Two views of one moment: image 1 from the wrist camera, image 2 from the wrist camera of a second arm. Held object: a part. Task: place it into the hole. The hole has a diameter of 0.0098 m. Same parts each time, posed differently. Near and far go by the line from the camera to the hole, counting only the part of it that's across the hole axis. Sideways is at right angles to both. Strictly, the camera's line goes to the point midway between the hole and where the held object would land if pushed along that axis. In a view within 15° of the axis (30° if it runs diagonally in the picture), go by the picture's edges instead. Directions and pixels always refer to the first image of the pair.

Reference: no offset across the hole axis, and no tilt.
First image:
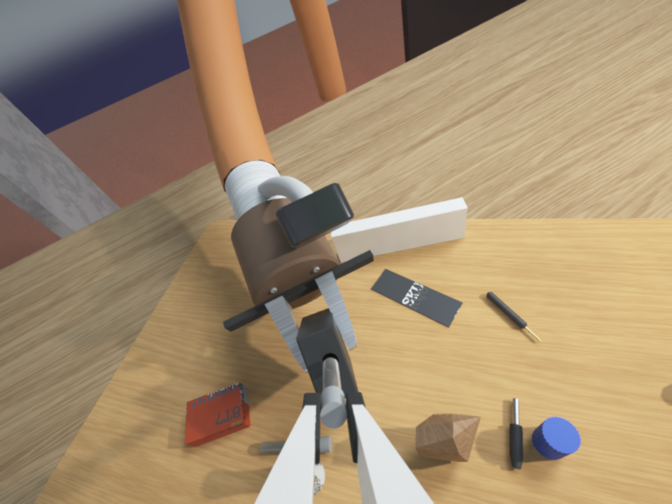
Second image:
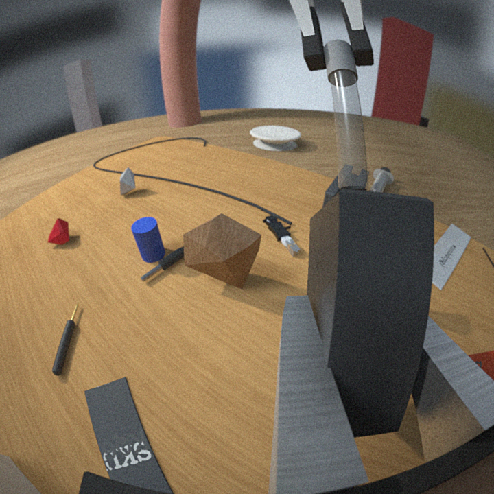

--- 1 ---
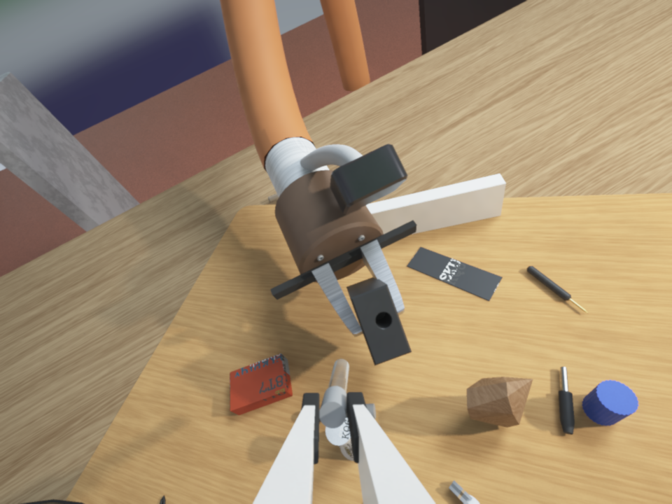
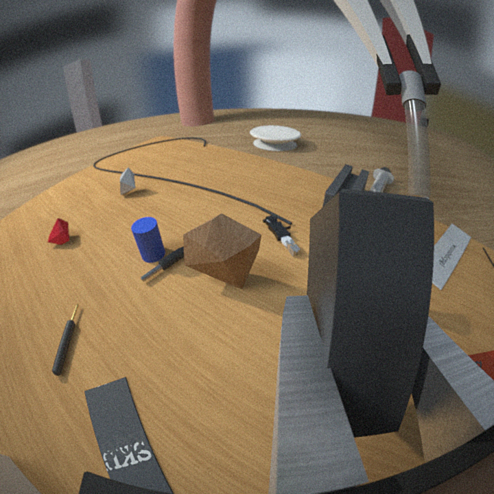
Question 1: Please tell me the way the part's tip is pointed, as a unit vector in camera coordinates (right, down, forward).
[0.08, 0.01, 1.00]

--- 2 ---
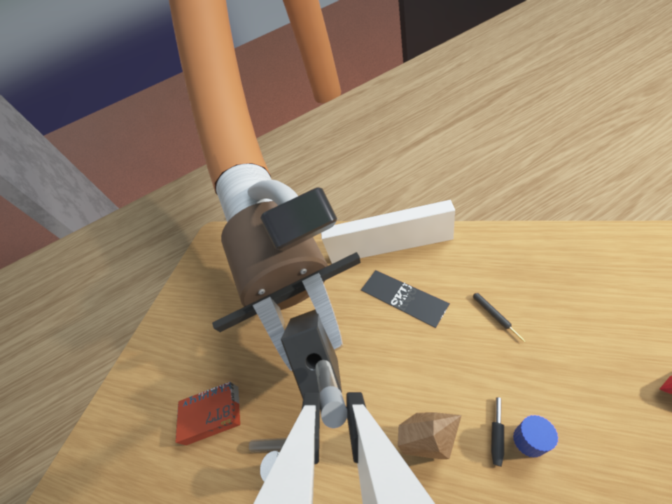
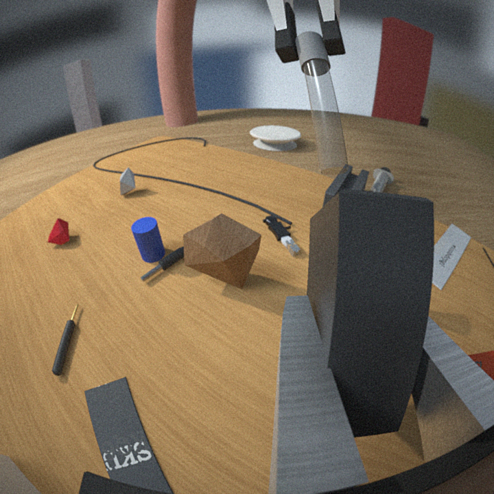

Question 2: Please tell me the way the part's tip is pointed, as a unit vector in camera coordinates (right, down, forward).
[-0.12, 0.02, 0.99]

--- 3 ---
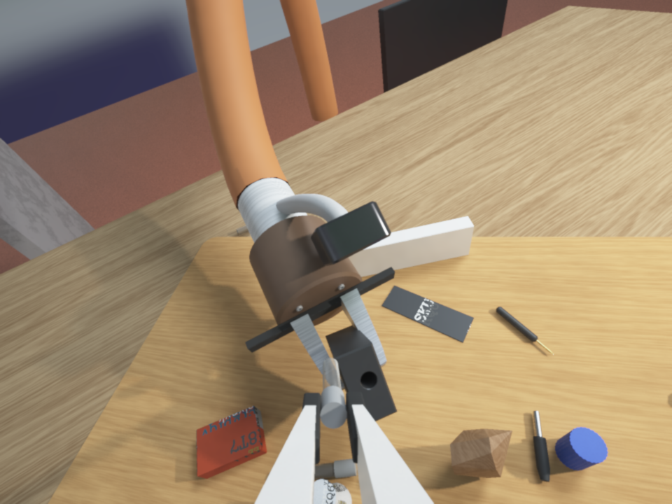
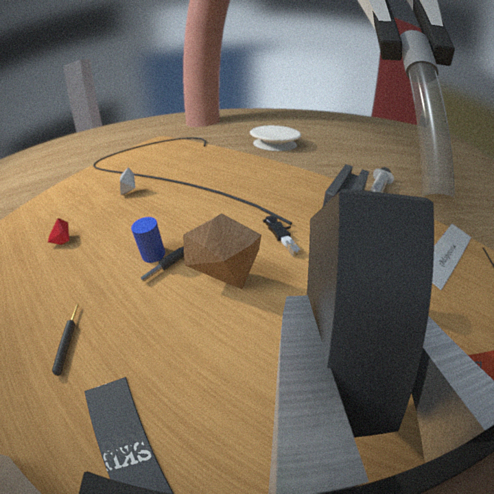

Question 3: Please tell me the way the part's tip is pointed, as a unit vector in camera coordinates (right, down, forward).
[-0.04, -0.01, 1.00]
